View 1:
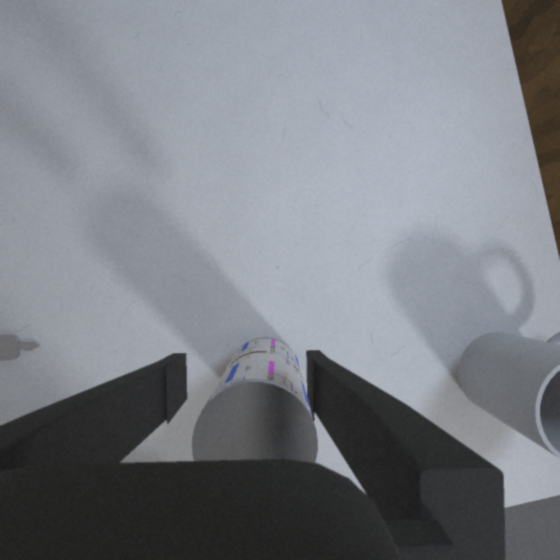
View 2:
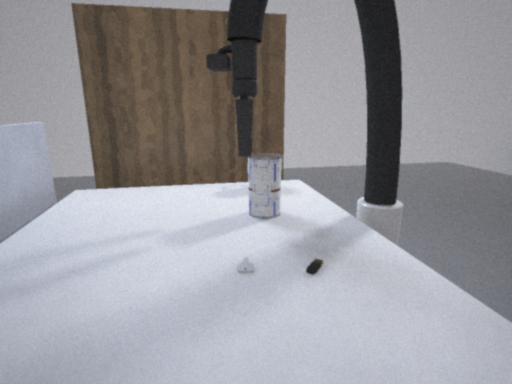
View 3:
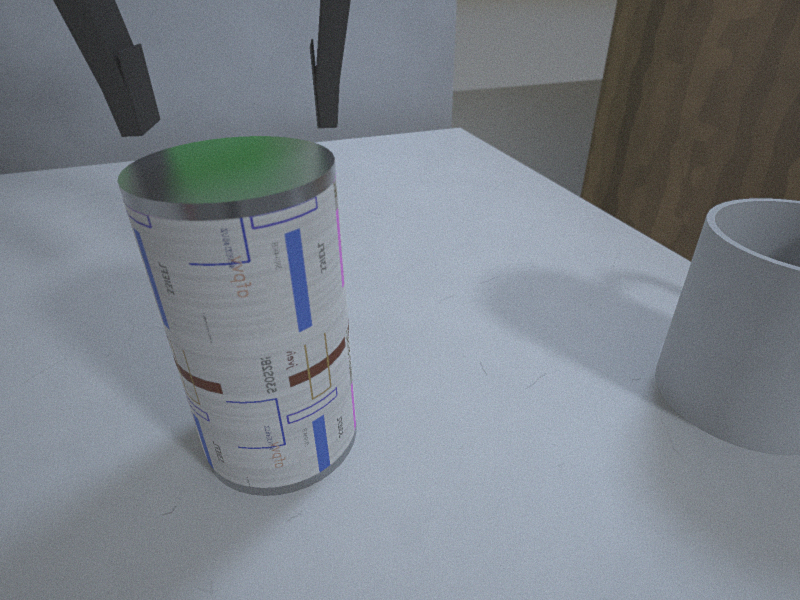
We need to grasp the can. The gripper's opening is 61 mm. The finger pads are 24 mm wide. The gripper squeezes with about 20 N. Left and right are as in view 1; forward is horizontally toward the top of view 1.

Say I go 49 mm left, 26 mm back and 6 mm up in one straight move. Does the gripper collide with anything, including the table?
No.
